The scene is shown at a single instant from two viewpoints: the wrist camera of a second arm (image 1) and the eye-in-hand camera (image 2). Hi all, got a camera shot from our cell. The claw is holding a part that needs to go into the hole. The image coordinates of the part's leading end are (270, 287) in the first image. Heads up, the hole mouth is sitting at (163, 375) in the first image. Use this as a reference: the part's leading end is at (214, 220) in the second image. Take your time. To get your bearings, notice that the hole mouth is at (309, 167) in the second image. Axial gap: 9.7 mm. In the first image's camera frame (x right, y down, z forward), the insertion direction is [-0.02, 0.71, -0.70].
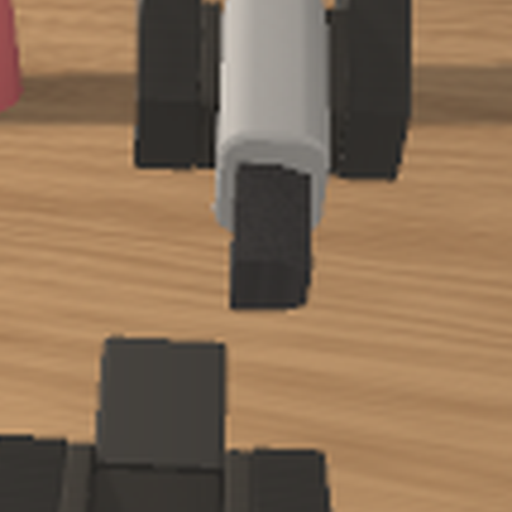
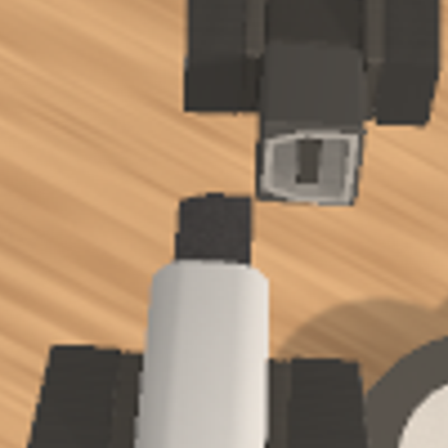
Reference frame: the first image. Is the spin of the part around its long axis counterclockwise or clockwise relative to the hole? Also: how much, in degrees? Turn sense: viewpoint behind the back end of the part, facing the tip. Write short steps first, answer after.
Across its tip, its midline runs from (231, 285) to (309, 289)
Matched to the hole, that would run from (231, 285) to (309, 289)
So it's rolled about 0°
=> 0°
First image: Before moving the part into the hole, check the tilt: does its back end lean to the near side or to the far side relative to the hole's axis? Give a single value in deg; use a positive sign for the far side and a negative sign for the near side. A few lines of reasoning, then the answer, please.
Tip at (270, 287)
30 mm back along its center line: (271, 61)
If it were straight, that would be at (271, 61)
The difference has a component of 0.0 px to the near side
At about 6.87 px/mm, that's 0.0 / 6.87 = 0.0 mm
Its back end leans asin(0.0 / 30) = 0° that way
=> 0
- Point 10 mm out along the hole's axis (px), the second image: (309, 236)
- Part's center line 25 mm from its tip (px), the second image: (201, 425)
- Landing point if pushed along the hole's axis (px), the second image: (219, 153)
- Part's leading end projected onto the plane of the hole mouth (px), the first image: (270, 373)
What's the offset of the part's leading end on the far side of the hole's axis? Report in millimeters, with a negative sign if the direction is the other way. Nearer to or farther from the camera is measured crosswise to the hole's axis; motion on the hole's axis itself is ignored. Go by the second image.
-1.6
